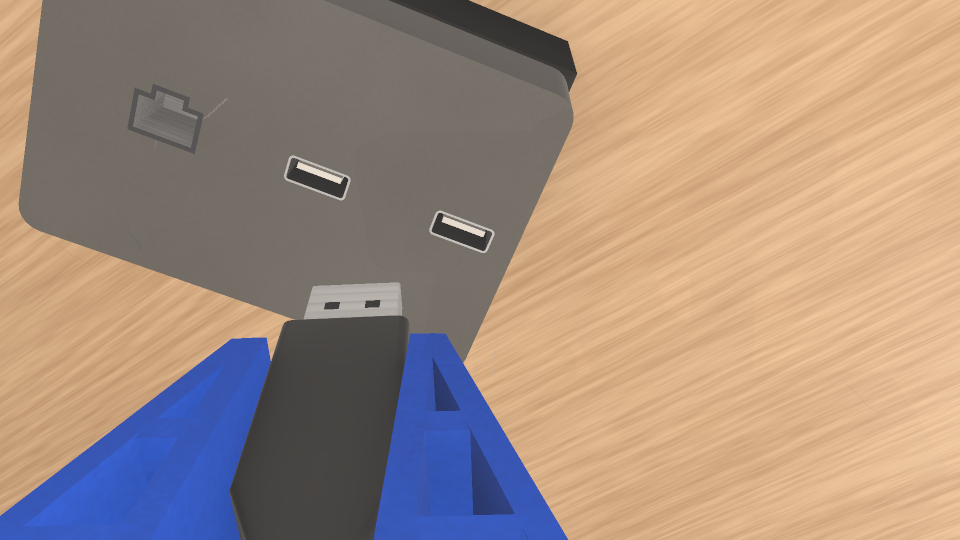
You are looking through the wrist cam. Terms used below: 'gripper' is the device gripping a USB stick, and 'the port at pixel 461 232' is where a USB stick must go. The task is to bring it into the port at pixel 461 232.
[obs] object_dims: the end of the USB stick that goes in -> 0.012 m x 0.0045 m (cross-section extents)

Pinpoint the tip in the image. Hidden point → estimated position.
(357, 297)
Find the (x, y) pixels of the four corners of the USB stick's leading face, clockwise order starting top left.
(312, 285), (400, 281), (402, 309), (316, 313)
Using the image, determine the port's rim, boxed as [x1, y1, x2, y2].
[430, 211, 493, 251]
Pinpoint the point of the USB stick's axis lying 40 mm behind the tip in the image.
(319, 516)
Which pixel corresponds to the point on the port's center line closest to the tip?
(435, 396)
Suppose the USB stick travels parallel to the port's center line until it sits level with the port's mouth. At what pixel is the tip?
(411, 158)
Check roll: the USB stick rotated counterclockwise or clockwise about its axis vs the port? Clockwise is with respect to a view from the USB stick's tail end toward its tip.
Counterclockwise
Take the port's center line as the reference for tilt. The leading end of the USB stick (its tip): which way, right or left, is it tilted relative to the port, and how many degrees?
Left, 6°
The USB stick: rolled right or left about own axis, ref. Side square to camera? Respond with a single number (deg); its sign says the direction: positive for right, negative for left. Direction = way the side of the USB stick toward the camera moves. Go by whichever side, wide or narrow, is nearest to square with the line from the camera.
-14
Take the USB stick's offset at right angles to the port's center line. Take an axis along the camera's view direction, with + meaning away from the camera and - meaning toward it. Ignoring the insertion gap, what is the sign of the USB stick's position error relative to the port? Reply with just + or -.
-
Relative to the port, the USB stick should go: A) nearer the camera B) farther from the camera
B
